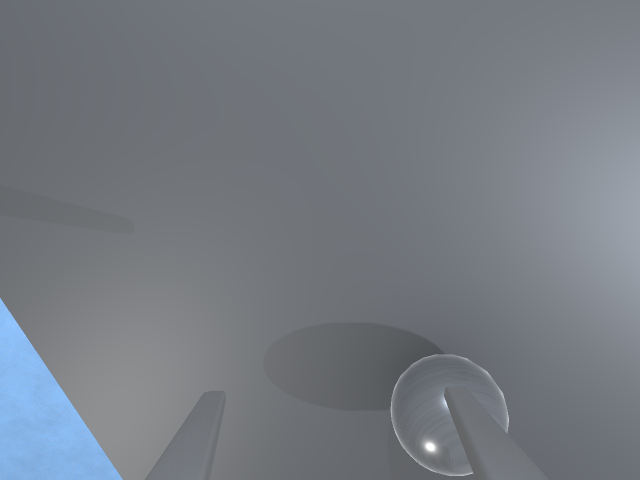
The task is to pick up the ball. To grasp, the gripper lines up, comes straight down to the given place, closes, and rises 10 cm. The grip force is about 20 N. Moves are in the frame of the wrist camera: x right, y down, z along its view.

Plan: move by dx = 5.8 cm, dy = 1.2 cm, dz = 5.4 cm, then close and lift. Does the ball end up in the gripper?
No.

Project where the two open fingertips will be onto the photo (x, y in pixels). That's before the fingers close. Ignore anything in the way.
(380, 380) and (538, 377)

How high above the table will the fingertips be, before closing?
3.6 cm

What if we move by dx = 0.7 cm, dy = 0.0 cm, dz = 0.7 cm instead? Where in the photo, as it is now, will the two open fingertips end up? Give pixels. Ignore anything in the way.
(250, 388) and (458, 384)

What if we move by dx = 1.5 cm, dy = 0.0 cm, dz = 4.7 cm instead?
(284, 357) and (449, 354)

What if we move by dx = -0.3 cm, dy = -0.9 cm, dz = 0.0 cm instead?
(216, 368) and (435, 365)
